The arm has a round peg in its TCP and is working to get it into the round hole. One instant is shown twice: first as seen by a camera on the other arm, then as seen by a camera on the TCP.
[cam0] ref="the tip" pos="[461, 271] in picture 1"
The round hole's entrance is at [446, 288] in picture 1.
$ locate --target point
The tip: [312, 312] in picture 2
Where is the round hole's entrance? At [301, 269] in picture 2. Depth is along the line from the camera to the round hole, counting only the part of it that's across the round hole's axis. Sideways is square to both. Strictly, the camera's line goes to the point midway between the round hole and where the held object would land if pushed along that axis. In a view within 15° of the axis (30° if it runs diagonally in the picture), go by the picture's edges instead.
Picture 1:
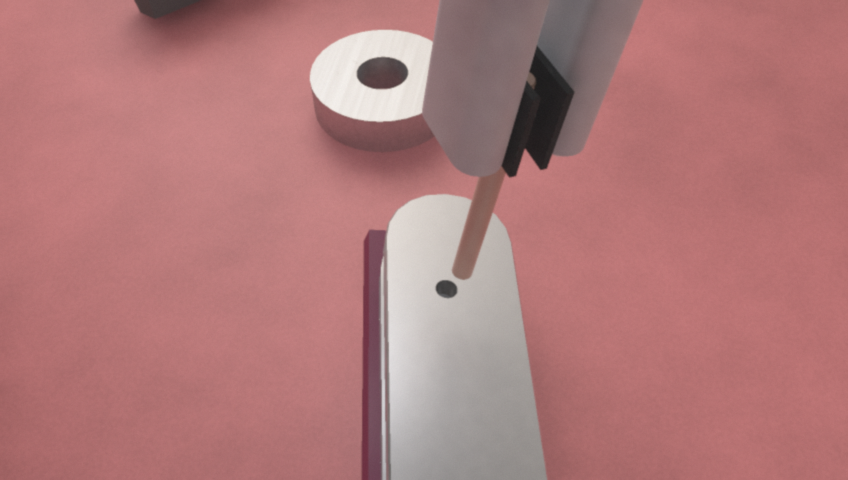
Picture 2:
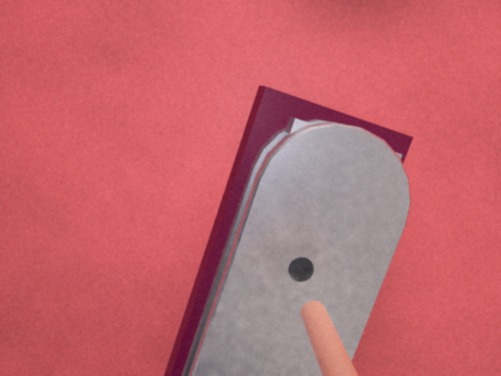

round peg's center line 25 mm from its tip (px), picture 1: [488, 186]
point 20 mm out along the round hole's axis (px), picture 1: [462, 227]
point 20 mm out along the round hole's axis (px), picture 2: [325, 319]
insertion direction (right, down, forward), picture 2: [-0.07, -0.18, 0.98]
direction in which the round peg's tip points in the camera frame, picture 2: [-0.07, -0.21, 0.98]
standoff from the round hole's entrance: 10.4 mm
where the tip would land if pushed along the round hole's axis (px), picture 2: [301, 287]
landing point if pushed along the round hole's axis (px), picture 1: [453, 301]
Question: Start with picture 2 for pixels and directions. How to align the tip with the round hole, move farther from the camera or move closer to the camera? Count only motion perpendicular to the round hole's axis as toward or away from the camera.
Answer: closer
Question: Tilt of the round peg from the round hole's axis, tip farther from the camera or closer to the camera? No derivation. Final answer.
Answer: closer
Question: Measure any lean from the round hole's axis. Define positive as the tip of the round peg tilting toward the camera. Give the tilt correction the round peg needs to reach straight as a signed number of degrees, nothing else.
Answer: -2
